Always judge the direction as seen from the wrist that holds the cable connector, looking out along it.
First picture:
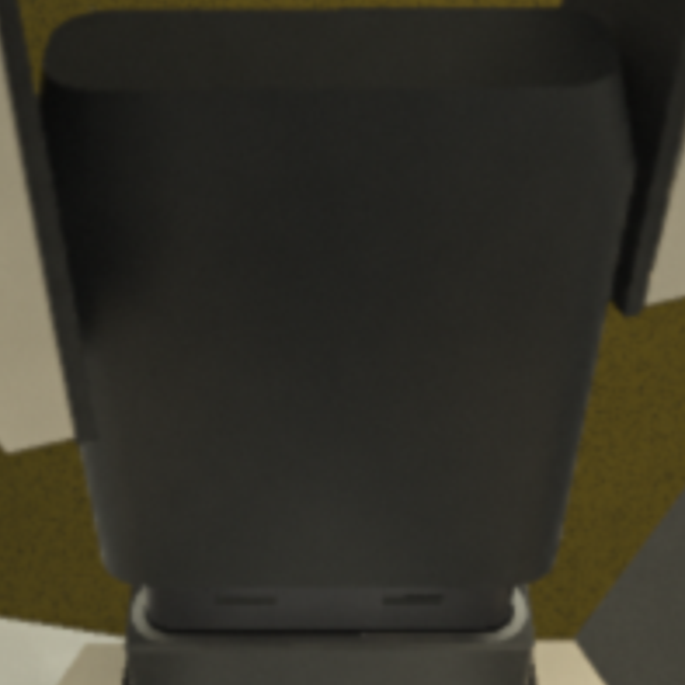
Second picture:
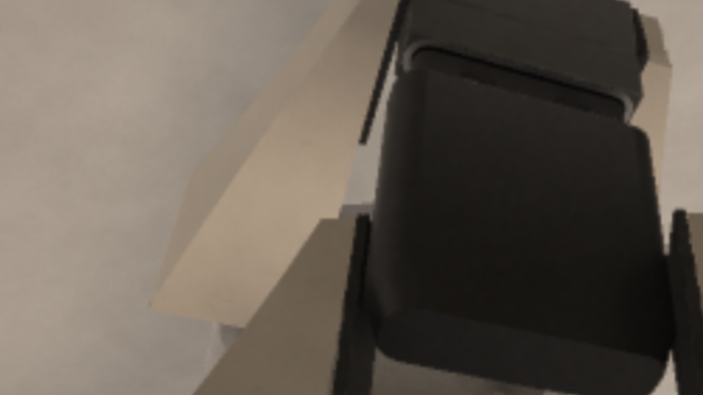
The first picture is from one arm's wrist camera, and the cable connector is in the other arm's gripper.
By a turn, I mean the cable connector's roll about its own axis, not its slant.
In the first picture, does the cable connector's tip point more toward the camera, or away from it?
away
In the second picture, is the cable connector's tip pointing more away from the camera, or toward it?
away
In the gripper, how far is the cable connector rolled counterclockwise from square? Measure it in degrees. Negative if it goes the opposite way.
-20
